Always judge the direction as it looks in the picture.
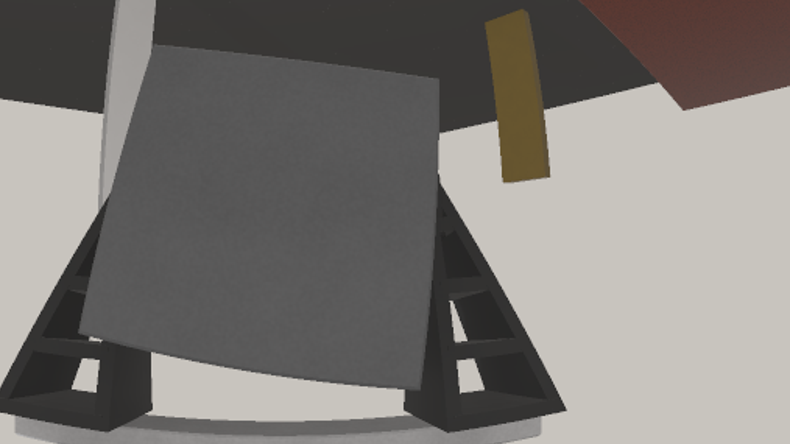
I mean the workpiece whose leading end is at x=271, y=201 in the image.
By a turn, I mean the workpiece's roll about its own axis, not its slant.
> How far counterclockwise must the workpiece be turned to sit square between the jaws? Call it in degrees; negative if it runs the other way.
9

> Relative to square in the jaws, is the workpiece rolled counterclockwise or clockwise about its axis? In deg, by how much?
9 degrees clockwise
